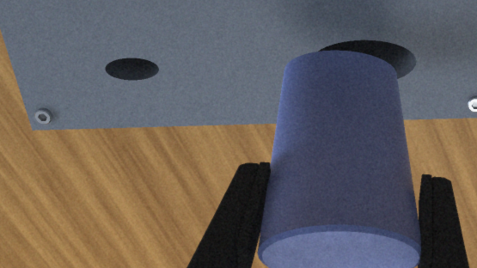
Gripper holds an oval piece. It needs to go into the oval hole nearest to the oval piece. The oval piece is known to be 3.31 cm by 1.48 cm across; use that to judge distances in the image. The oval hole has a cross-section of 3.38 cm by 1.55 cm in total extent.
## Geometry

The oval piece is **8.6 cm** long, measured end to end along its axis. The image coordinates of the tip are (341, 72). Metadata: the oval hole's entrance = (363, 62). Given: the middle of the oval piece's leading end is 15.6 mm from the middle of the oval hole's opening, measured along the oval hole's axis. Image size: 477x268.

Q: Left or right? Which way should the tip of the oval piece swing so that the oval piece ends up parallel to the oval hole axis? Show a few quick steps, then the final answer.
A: Tip at (341, 72)
50 mm back along its center line: (341, 160)
If it were straight, that would be at (325, 160)
The difference has a component of 16.3 px right
At about 4.2 px/mm, that's 16.3 / 4.2 = 3.9 mm
Its tail end leans asin(3.9 / 50) = 4° that way, so its tip points left
Answer: Right
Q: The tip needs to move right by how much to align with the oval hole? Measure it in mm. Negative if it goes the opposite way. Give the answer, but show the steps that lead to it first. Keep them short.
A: Tip at (341, 72), oval hole at (363, 62)
Gap along the axis ≈ 15.6 mm
Pushed straight in, it lands at (344, 51)
Its miss has a component of 19.8 px left
Scale that way ≈ 3.19 px/mm
Offset = 19.8 / 3.19 = 6.2 mm
Answer: 6.2
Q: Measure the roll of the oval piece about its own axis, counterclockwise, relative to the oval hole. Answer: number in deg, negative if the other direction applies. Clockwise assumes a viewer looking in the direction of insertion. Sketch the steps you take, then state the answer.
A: Across its tip, its midline runs from (288, 69) to (392, 74)
Matched to the oval hole, that would run from (289, 75) to (392, 69)
So it's rolled about 7° clockwise
Answer: -7
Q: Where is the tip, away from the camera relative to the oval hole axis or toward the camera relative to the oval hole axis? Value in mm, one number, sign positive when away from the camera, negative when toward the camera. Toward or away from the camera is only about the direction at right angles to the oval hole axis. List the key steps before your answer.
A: Tip at (341, 72), oval hole at (363, 62)
Gap along the axis ≈ 15.6 mm
Pushed straight in, it lands at (344, 51)
Its miss has a component of 8.4 px toward the camera
Scale that way ≈ 2.91 px/mm
Offset = 8.4 / 2.91 = 2.9 mm
Answer: -2.9
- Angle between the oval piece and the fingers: 8°
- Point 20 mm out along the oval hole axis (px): (359, 90)
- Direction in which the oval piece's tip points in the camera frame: [-0.10, -0.50, 0.86]
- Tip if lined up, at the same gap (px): (360, 84)
